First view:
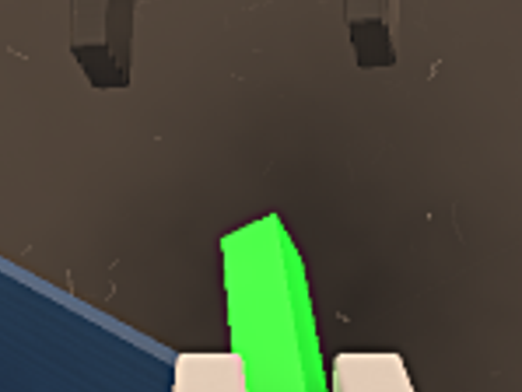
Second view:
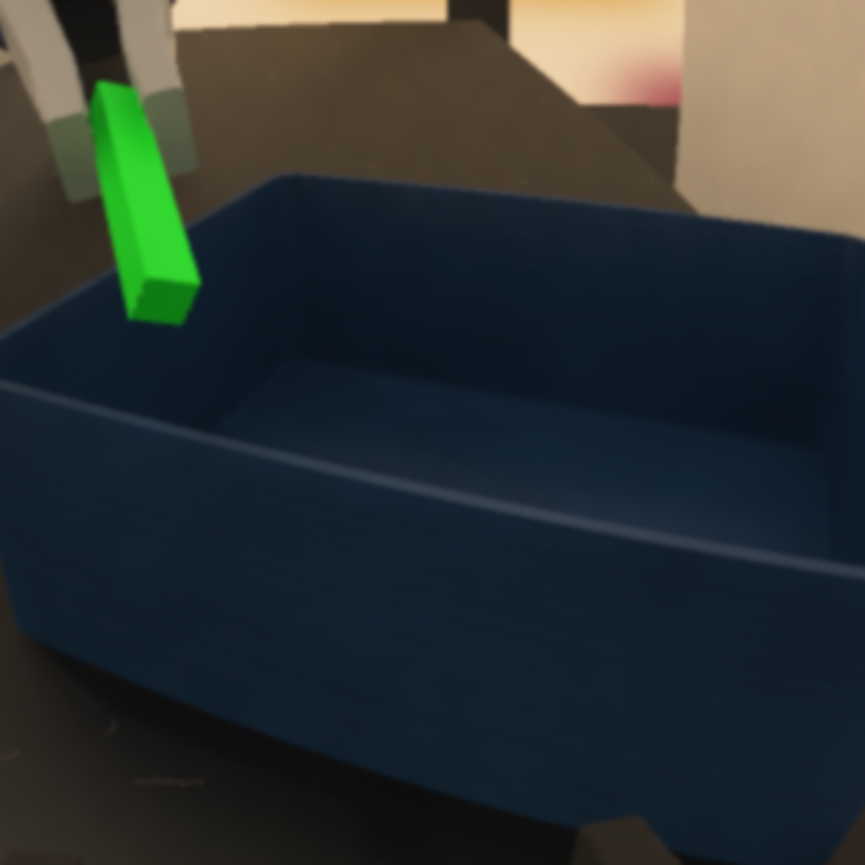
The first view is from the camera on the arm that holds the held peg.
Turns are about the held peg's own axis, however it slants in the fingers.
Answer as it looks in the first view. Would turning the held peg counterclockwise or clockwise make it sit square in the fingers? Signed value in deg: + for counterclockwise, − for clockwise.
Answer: -29
